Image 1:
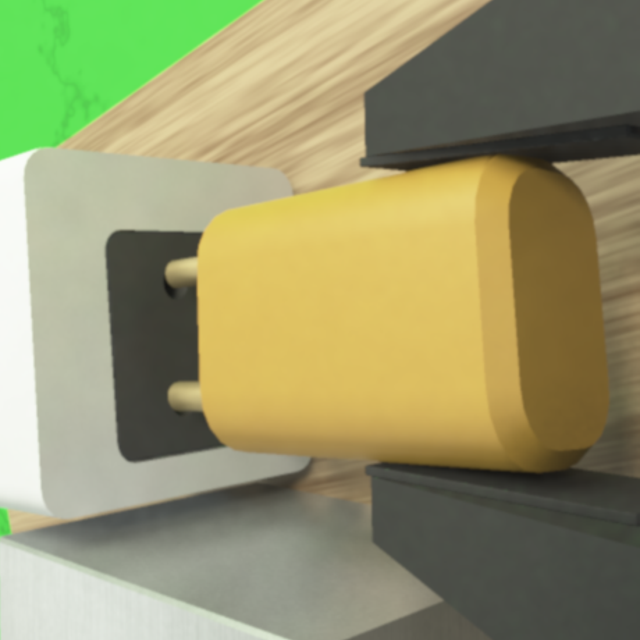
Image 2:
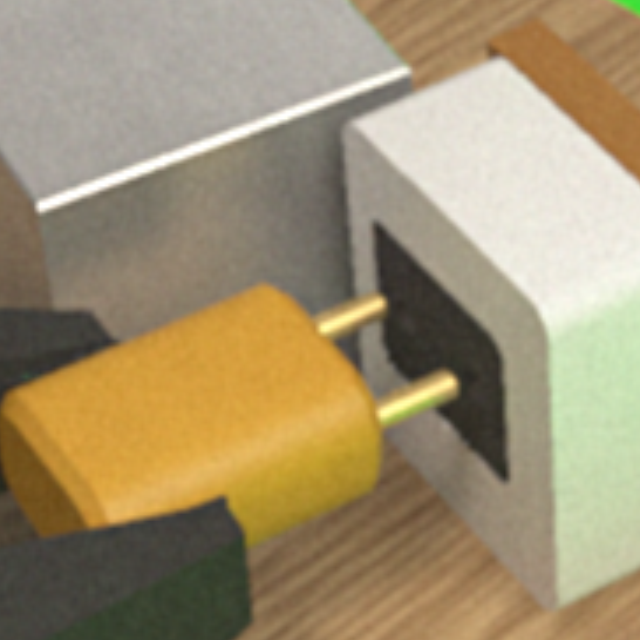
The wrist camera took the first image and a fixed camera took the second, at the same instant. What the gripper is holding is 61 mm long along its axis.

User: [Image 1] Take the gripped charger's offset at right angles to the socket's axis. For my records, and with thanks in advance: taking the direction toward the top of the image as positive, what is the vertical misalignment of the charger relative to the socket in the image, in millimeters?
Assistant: +1.0 mm

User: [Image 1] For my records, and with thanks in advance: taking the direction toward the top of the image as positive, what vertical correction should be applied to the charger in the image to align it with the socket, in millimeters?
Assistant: -1.0 mm

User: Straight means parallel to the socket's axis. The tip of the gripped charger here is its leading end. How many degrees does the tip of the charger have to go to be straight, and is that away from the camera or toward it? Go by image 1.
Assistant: 2°, toward the camera

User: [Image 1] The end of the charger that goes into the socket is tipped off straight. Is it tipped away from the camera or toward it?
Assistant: away

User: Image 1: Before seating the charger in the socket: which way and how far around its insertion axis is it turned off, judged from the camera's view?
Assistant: clockwise 4°

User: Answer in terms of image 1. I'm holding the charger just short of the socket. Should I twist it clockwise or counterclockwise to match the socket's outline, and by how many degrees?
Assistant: Counterclockwise, 4 degrees.

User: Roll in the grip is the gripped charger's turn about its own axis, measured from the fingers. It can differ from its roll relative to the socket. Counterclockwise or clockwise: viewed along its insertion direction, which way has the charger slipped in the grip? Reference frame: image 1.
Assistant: It has slipped clockwise in the grip.

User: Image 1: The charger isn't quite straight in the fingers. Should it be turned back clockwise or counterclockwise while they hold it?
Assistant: It should be turned back counterclockwise, 4 degrees.

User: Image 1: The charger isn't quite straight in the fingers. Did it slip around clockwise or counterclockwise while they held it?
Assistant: It slipped around clockwise, 4 degrees.

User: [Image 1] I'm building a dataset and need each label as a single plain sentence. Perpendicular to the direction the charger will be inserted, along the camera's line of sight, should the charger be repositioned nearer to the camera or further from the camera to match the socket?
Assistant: It should be repositioned further from the camera.
